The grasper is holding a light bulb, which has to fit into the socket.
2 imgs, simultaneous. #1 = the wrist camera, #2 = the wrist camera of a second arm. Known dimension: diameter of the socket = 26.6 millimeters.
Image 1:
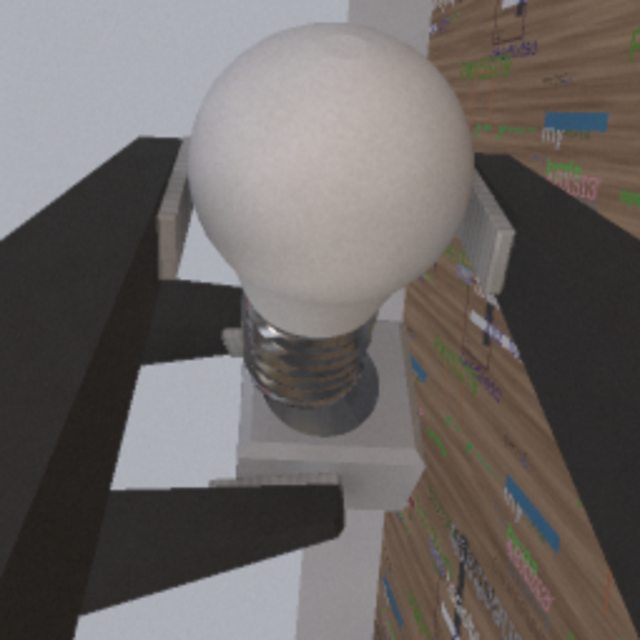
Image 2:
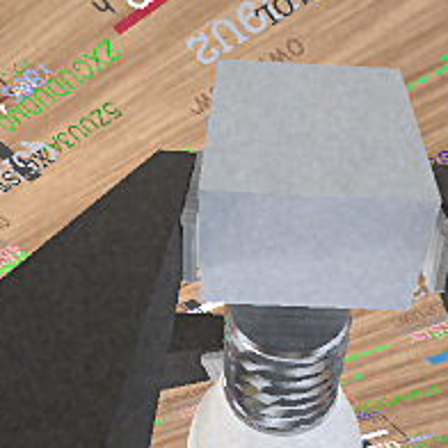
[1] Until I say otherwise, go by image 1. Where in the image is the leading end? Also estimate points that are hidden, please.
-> (302, 354)
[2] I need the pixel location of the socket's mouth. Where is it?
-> (320, 378)
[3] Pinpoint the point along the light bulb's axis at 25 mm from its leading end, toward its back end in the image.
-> (313, 279)
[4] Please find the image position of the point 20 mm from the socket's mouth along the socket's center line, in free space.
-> (331, 328)
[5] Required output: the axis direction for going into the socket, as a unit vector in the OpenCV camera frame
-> [-0.08, 0.73, 0.68]
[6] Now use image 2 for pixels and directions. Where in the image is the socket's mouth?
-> (298, 244)
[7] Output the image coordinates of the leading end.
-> (288, 303)
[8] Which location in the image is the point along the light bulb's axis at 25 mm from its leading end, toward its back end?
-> (281, 378)
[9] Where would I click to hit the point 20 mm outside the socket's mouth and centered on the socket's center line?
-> (290, 310)
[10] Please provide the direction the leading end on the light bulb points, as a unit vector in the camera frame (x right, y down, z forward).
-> [0.05, -0.80, -0.60]
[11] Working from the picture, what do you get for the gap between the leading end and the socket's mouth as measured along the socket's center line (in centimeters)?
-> 1.17
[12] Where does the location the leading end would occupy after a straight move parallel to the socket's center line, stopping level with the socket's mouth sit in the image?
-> (293, 263)
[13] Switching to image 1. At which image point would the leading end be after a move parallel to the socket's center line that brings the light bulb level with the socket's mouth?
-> (297, 382)
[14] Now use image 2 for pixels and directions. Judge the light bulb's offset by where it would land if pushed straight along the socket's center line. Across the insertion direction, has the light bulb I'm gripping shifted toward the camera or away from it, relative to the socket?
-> It has shifted toward the camera.
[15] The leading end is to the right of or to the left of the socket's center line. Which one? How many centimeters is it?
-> 0.06 cm left
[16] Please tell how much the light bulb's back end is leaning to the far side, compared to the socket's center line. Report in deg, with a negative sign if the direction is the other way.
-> -1
